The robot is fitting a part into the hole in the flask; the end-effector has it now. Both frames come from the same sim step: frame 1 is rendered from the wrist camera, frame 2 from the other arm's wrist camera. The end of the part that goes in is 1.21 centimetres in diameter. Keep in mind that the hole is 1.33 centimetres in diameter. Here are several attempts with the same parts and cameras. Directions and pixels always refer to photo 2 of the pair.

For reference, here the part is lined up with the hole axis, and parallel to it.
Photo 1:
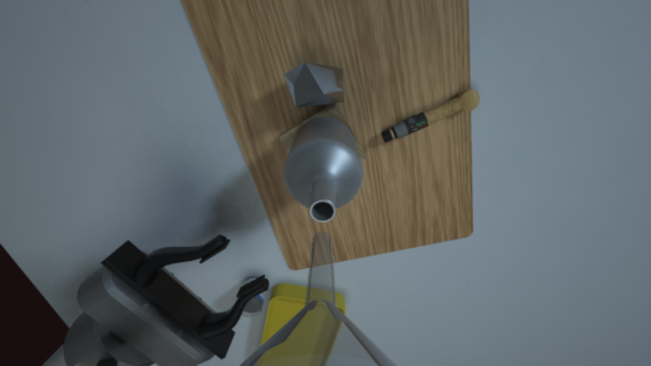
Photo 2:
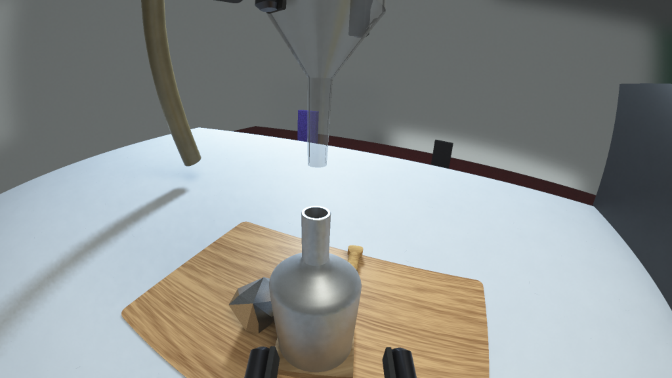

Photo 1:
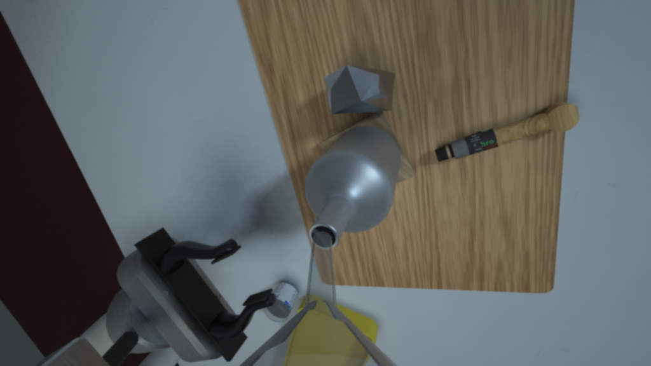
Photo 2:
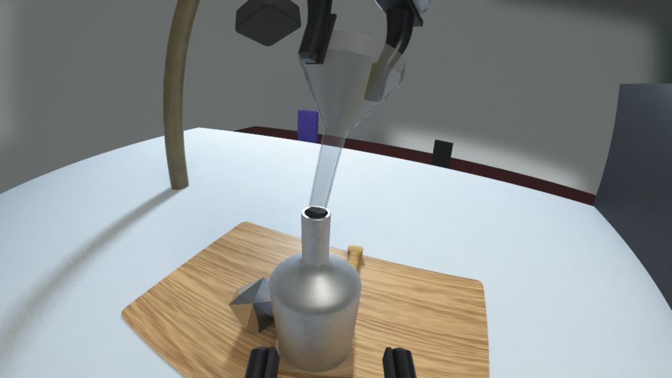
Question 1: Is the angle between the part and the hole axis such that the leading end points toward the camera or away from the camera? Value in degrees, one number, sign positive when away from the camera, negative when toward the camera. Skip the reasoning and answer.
-13
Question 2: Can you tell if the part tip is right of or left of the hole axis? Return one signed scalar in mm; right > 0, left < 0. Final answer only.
0.3
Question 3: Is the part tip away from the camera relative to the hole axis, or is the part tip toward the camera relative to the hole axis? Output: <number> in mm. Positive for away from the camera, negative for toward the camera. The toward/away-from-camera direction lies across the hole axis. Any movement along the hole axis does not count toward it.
-0.4
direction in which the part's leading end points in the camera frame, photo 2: [-0.23, 0.96, 0.15]
